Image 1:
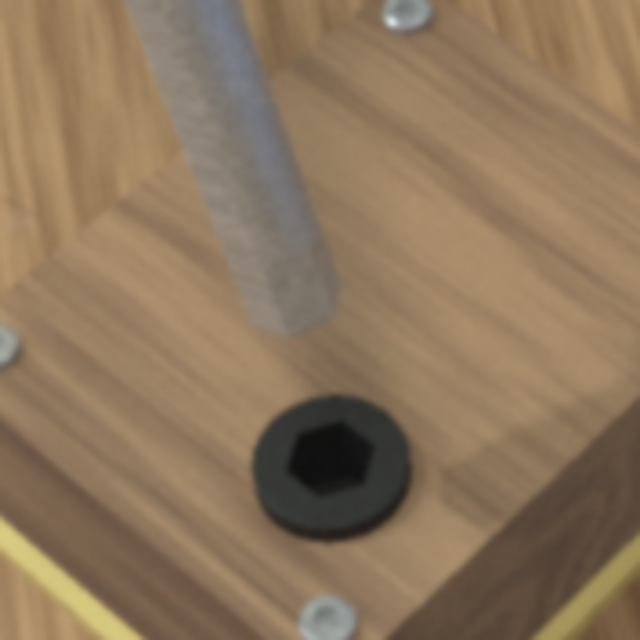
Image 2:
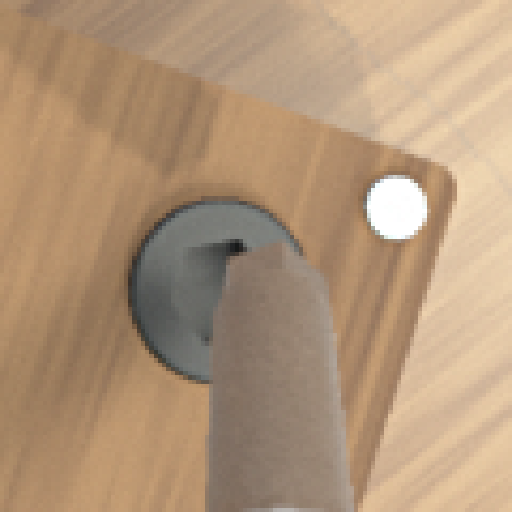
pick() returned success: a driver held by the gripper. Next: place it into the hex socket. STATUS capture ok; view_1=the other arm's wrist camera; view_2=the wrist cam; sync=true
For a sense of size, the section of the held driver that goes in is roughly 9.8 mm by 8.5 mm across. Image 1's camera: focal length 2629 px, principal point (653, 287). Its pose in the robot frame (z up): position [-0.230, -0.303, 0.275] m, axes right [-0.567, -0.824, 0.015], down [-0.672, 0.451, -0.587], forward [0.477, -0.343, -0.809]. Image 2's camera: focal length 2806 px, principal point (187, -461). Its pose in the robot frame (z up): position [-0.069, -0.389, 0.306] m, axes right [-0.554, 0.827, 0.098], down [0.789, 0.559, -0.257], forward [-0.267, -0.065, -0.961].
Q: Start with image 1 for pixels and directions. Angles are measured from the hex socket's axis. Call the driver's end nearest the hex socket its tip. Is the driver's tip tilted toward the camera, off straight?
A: Yes.
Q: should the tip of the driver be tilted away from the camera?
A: yes
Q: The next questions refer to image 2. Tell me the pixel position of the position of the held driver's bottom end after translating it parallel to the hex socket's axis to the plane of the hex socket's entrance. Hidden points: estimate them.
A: (232, 294)
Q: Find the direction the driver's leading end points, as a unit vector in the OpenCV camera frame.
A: [0.02, 0.00, 1.00]
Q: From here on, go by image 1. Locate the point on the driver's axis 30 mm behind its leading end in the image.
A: (210, 74)
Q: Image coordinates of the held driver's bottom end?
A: (298, 309)
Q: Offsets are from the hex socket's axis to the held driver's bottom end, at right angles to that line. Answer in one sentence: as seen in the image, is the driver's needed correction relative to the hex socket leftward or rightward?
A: Its needed correction is rightward.
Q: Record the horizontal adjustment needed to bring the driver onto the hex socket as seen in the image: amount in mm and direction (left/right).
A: 0.8 mm right
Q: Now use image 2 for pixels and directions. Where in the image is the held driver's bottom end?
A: (271, 294)
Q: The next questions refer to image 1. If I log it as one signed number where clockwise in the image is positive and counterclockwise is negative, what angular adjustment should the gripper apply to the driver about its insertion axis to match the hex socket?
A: 8.4°
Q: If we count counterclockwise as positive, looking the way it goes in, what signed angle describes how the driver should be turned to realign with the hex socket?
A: -8.4°
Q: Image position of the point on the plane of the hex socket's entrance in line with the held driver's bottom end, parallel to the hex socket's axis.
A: (323, 465)
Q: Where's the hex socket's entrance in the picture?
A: (330, 458)
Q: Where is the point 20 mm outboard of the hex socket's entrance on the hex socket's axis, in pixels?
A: (314, 354)
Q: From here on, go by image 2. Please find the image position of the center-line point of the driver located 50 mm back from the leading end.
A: (278, 495)
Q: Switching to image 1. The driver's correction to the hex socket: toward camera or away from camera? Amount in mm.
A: Away from camera, 0.7 mm.
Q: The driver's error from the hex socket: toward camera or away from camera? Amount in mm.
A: Toward camera, 0.7 mm.
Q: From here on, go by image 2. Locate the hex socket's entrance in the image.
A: (222, 290)
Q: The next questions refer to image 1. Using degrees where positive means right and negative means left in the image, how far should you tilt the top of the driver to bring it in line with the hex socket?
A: 8.7°
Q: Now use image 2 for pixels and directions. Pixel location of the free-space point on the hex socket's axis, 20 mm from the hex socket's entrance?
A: (246, 290)
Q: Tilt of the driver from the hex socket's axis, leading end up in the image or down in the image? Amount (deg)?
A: Up, 15.0°
